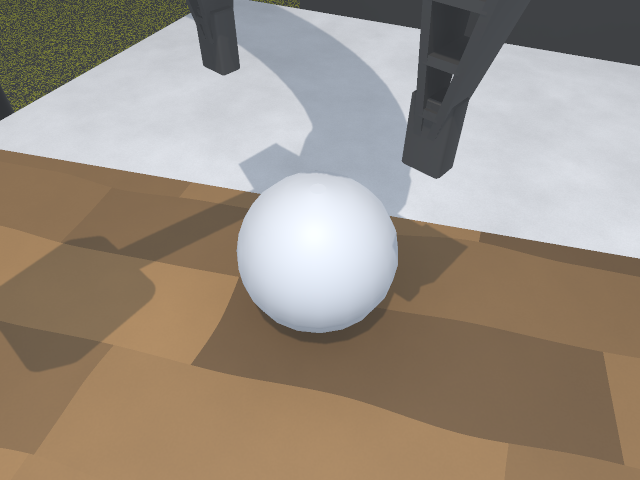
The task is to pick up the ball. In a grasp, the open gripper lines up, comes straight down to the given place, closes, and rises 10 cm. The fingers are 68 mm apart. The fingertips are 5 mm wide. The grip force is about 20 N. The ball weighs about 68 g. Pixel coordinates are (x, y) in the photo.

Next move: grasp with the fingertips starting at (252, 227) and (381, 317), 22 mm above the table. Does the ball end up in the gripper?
Yes.
